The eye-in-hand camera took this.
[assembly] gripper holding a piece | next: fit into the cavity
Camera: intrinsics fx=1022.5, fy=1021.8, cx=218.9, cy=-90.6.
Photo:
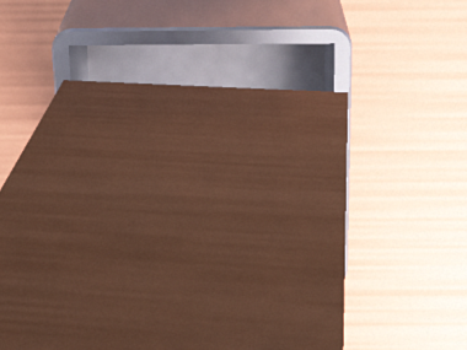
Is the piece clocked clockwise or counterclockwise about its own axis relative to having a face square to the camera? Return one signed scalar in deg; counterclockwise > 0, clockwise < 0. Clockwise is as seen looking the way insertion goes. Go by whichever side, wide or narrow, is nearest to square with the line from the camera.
+13
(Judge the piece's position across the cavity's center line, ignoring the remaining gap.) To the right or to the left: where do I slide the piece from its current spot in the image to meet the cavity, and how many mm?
To the left, 0.9 mm
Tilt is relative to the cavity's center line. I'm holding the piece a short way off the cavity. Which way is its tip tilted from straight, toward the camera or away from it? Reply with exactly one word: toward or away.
toward
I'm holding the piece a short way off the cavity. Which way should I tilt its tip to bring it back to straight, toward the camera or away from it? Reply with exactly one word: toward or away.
away
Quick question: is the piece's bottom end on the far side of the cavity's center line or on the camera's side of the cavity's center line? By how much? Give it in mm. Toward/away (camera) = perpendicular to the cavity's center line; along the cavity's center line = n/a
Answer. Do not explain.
camera's side, 0.2 mm
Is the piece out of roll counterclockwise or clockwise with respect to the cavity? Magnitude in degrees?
0 deg
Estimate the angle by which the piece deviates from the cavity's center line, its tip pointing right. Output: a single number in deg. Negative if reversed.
+6
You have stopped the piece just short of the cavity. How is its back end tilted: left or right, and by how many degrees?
Left, 6°
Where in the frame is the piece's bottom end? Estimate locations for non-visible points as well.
(207,205)
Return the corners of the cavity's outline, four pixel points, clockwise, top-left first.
(68,45), (335,43), (331,274), (82,276)
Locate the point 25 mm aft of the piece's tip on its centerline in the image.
(180,322)
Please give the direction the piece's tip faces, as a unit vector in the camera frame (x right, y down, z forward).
[0.13, -0.31, 0.94]
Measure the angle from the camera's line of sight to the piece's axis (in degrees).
35 deg
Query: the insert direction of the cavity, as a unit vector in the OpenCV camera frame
[0.02, -0.27, 0.96]
